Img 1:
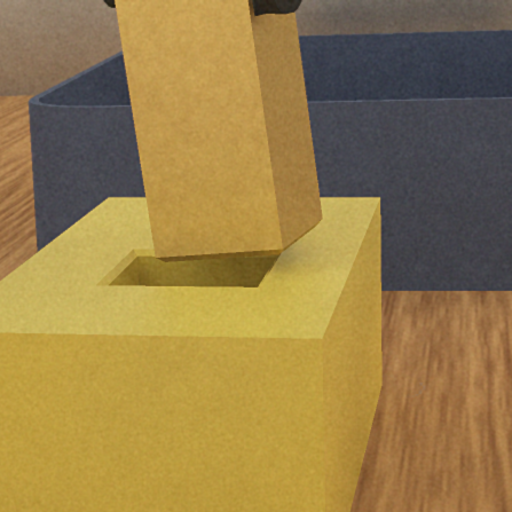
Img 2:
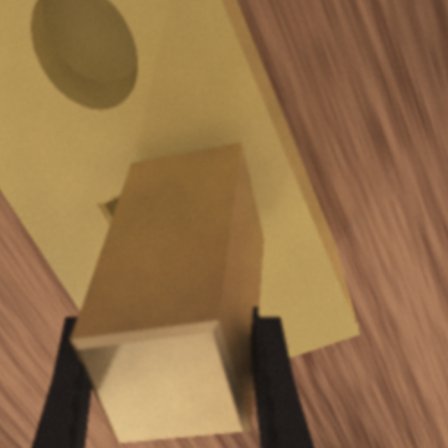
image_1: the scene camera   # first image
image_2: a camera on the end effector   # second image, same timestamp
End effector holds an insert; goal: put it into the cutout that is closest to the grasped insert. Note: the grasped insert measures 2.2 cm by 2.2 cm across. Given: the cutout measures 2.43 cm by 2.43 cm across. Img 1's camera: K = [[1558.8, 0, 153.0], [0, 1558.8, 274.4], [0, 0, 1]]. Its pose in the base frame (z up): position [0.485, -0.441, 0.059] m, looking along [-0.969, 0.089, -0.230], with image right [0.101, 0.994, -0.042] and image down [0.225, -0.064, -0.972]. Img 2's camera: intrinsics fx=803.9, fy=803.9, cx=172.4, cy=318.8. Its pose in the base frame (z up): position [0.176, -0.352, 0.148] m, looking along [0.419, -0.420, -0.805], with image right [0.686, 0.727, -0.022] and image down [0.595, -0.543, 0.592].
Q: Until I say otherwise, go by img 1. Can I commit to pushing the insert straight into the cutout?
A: No. Swing the insert's tail end 6.5° to the right, pivoting on its tip. Twist it 10.2° anticlockwise, as seen from its tail end. Shift the insert 8.2 mm to the left and 5.2 mm toward the viewer. Then slide it straight in.
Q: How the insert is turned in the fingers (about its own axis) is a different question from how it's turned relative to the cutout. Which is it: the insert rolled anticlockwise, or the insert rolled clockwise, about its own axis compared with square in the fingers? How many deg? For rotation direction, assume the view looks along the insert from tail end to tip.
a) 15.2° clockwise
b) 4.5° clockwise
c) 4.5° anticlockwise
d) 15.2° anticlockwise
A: d
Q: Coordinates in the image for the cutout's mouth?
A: (192, 267)
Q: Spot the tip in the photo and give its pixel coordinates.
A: (241, 244)
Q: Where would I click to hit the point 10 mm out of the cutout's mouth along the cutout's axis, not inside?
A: (190, 207)
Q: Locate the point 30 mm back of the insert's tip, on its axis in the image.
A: (215, 65)
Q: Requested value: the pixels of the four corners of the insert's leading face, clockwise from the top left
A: (165, 262), (207, 234), (315, 226), (279, 254)
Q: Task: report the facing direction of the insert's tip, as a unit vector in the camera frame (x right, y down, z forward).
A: [0.15, 0.97, 0.21]
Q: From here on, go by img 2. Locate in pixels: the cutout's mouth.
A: (181, 231)
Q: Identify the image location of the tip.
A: (199, 198)
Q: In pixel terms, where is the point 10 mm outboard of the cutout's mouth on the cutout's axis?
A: (180, 256)
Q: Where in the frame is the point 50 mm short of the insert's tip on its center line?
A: (167, 366)
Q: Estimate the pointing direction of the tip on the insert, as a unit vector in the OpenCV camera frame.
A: [0.12, -0.63, 0.77]
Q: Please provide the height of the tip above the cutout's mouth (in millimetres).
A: 2.5 mm
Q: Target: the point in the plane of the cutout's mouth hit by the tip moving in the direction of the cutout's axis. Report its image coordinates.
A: (199, 193)
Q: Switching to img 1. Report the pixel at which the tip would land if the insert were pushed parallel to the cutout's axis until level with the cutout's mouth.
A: (242, 258)
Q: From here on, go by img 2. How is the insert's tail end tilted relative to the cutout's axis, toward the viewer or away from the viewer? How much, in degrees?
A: away, 2.9°
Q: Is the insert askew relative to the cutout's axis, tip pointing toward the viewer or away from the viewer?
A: toward
